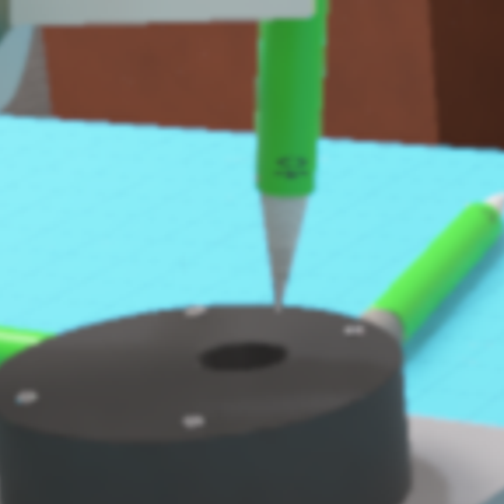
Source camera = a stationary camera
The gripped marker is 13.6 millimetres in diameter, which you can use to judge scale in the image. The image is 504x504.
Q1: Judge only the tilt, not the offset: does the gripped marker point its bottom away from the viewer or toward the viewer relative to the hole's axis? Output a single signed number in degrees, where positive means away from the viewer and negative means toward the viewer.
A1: 3
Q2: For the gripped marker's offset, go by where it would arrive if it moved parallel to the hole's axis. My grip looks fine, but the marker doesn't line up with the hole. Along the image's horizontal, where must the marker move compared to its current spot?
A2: To the left of it.
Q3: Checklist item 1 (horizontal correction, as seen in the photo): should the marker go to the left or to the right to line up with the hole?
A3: Left
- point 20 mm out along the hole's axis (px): [235, 269]
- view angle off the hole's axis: 71°
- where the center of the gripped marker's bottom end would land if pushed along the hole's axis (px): [282, 353]
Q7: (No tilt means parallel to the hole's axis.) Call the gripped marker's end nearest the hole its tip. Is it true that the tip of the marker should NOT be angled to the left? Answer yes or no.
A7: yes
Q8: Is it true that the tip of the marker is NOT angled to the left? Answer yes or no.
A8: no
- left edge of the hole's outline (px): [197, 359]
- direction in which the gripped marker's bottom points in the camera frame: [-0.11, 0.92, 0.36]
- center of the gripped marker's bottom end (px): [278, 310]
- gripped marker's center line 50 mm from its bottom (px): [289, 91]
